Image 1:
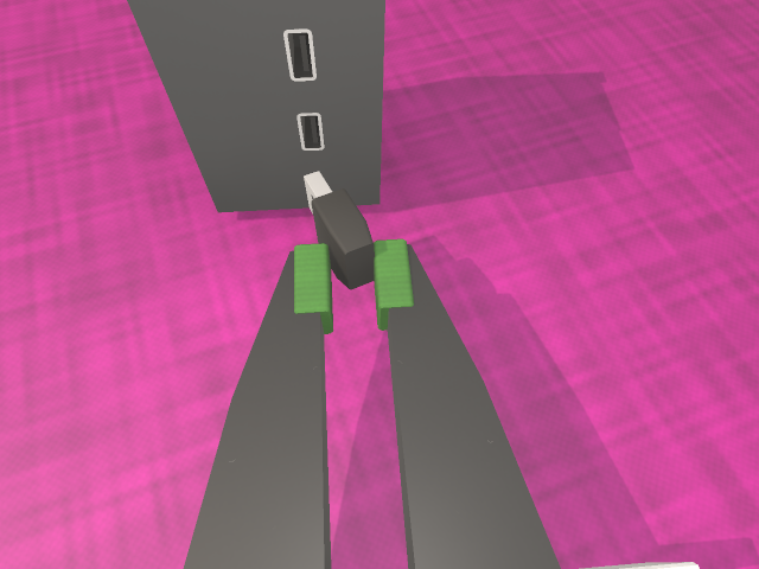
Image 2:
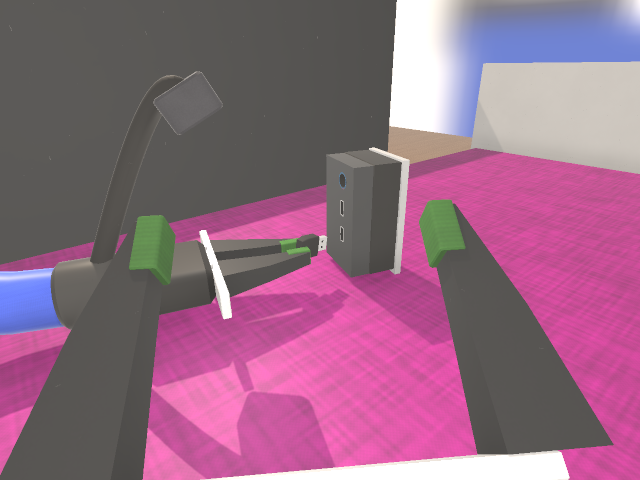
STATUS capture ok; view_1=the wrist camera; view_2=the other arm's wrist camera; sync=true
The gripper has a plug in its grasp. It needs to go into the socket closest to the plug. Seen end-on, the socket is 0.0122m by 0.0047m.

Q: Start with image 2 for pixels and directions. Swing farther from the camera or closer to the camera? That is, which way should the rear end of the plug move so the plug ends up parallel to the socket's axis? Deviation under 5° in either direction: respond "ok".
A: Farther

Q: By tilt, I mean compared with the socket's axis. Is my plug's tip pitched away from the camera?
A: Yes.

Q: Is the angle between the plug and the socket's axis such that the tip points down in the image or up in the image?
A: Up

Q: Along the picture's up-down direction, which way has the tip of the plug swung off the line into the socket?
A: Upward

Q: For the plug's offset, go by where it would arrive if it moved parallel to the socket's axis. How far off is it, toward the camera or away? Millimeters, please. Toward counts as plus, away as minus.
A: -2 mm
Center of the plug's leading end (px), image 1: (314, 189)
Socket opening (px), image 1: (311, 132)
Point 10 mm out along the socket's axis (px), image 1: (311, 159)
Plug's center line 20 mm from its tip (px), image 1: (343, 238)
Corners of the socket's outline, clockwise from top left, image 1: (300, 116), (317, 115), (321, 147), (305, 148)
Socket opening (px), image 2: (341, 234)
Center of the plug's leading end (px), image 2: (324, 242)
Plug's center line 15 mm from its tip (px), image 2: (312, 245)
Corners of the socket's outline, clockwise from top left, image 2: (340, 226), (343, 228), (342, 241), (340, 239)
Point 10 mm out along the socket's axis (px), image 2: (331, 235)
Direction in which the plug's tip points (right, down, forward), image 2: [0.71, -0.16, 0.68]
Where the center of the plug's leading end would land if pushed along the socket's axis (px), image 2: (341, 239)
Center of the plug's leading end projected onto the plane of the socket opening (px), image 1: (313, 145)

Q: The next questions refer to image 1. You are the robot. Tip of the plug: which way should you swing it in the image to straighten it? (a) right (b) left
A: a
